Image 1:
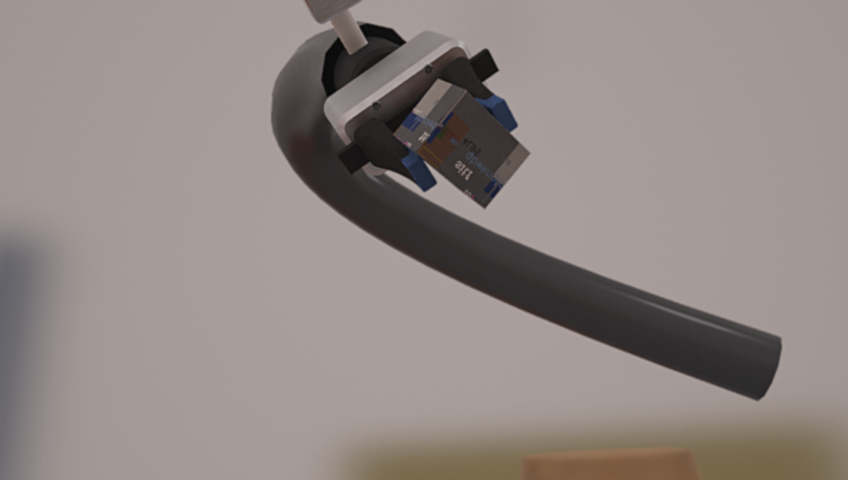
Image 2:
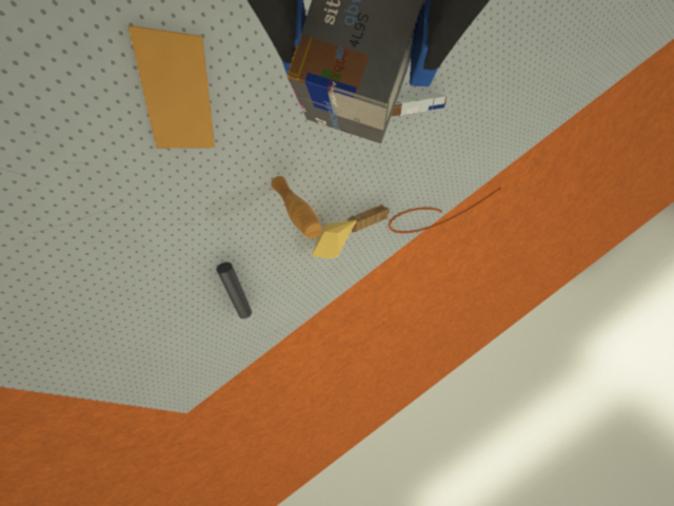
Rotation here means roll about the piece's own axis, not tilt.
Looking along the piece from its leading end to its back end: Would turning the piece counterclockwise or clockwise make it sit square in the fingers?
Clockwise
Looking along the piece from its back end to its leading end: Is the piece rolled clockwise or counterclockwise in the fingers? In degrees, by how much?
Clockwise, 16 degrees
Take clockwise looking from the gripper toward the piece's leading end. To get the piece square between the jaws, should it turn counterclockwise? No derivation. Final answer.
Yes
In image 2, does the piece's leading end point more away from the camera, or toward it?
Away
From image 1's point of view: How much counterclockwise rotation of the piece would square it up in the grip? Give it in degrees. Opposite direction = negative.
-16
